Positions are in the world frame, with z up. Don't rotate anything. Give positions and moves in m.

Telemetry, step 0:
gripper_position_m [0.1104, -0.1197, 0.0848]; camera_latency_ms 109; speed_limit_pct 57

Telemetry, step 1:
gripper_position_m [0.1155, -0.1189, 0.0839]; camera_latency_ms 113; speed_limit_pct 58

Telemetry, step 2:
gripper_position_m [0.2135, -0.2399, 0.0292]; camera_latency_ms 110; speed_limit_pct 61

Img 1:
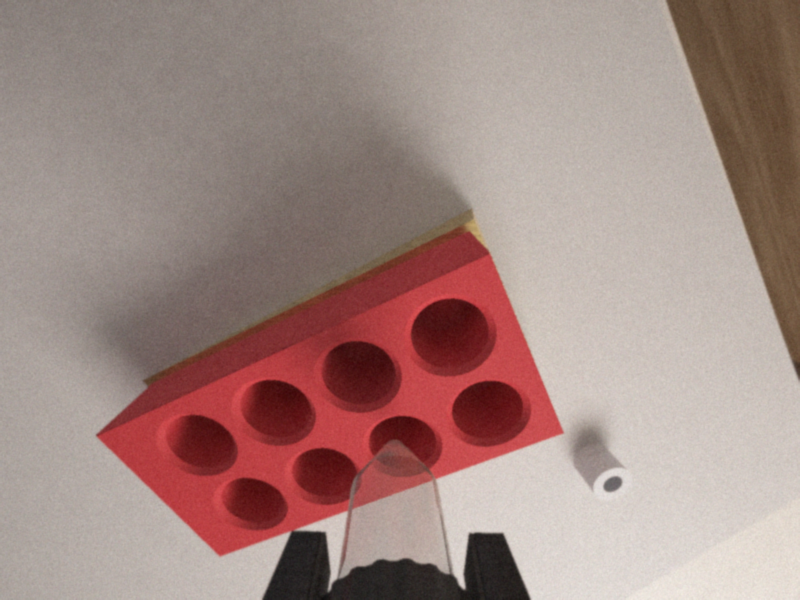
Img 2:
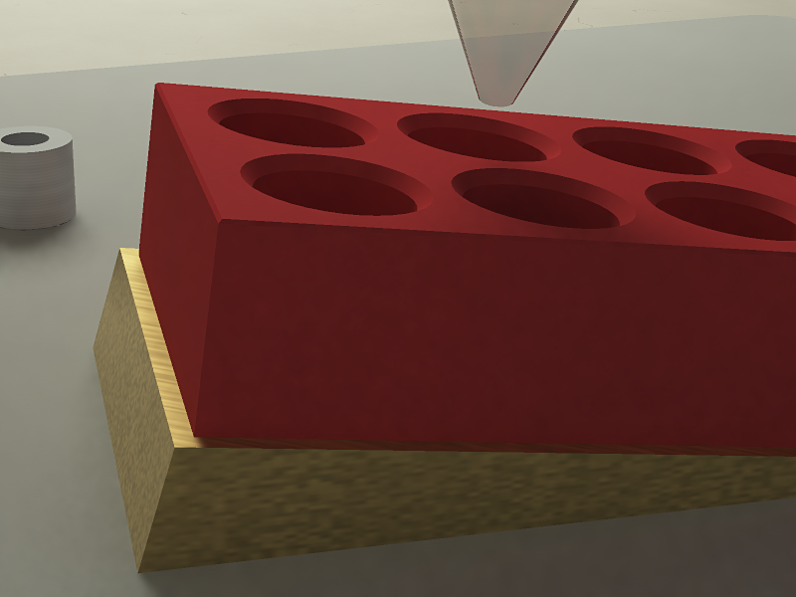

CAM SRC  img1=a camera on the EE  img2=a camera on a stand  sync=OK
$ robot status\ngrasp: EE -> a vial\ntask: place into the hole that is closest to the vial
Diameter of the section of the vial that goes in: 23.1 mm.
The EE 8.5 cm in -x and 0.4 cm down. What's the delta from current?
[-0.0850, 0.0000, -0.0040]
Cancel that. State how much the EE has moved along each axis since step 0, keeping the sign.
[0.1031, -0.1202, -0.0556]
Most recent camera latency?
110 ms
